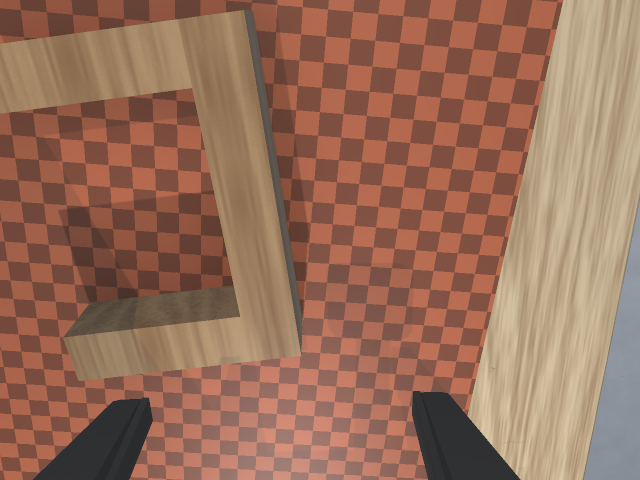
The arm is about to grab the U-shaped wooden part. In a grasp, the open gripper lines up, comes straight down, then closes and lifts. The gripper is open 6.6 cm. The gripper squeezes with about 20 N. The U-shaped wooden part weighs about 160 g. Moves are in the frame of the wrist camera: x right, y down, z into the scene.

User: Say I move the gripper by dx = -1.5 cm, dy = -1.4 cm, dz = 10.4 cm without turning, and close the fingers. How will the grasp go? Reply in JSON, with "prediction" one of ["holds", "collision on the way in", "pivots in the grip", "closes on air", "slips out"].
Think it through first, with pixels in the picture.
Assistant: Open fingertips: (191, 303) and (338, 300)
Their height above the table: 3.9 cm
Way in: clear.
Between the pads: nothing. They close 0.6 cm short of it.
Answer: {"prediction": "closes on air"}

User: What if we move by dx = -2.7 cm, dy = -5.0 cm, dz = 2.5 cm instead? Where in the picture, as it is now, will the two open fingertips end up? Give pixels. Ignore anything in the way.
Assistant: (87, 214) and (307, 209)

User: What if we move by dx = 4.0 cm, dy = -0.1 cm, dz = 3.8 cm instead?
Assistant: (312, 367) and (516, 362)

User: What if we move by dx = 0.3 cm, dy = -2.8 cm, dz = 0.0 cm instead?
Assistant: (162, 298) and (423, 292)

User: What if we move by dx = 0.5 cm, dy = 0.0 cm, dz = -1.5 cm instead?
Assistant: (150, 430) and (443, 423)

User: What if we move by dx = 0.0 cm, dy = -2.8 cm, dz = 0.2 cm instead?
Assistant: (154, 295) and (410, 289)

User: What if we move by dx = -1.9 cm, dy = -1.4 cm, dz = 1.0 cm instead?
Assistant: (91, 346) and (334, 341)

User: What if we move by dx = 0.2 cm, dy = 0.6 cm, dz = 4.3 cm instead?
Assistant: (198, 385) and (396, 380)
